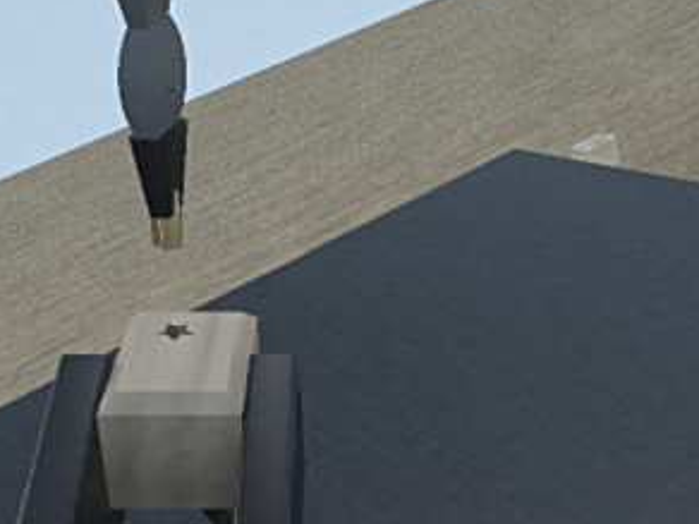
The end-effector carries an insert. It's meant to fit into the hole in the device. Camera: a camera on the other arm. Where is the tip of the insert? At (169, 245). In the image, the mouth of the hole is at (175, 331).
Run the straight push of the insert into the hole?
No. Roll the insert 14 deg counterclockwise, as seen from its rear end. Shift the insert 3 mm farther from the camera. Then push it straight in.
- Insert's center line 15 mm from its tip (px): (158, 126)
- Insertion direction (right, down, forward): [0.00, 0.85, 0.53]
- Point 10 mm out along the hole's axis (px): (169, 261)
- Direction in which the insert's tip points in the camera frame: [0.00, 0.85, 0.53]
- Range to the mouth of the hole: 15.2 cm
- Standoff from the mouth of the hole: 13 mm
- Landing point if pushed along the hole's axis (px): (178, 341)
